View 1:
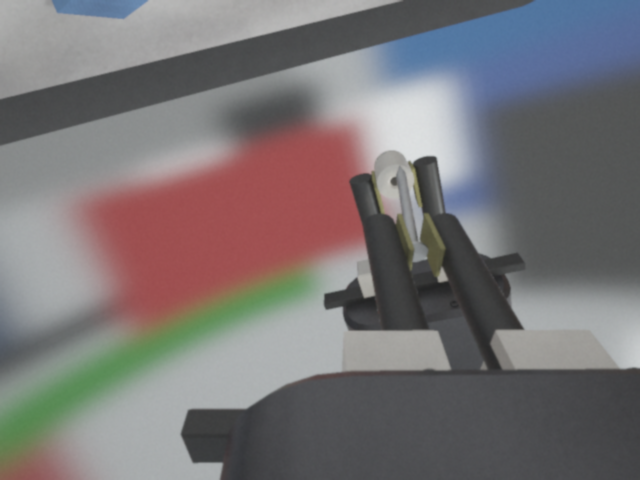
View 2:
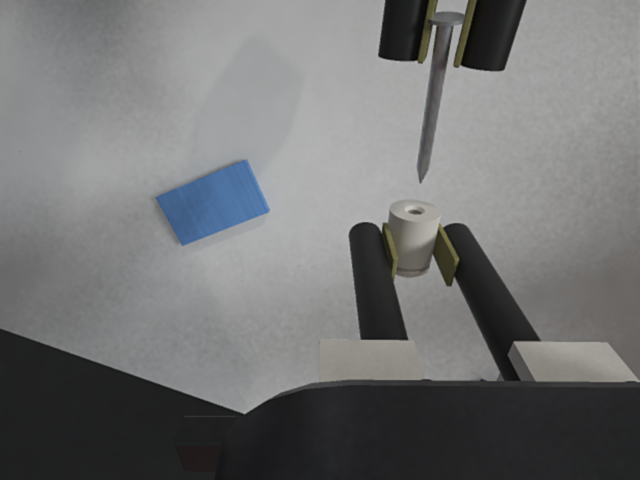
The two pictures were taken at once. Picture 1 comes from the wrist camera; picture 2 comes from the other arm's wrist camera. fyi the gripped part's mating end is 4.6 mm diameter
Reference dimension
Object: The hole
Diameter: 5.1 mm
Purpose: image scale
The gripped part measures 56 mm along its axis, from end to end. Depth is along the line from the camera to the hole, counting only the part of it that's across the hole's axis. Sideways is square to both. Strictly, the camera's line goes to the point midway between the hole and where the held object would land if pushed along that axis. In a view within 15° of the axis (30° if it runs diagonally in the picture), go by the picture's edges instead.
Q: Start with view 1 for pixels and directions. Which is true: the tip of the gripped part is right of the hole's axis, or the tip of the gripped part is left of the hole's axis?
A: Right

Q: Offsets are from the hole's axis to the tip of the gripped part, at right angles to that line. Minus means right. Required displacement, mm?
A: 4.3 mm

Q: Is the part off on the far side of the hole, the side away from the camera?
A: No

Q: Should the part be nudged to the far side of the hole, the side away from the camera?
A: Yes

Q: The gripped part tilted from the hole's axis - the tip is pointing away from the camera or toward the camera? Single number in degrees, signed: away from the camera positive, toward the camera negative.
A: -13

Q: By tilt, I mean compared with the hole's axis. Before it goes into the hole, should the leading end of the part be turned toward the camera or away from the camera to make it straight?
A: away
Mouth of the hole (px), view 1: [395, 182]
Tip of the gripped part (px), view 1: [399, 166]
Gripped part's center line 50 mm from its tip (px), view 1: [412, 242]
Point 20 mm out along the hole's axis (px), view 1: [400, 198]
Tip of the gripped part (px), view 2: [420, 183]
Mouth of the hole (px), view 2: [414, 210]
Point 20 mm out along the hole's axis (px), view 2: [423, 156]
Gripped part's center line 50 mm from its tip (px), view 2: [442, 39]
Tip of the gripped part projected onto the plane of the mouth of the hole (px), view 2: [417, 198]
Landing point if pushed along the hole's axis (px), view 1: [398, 161]
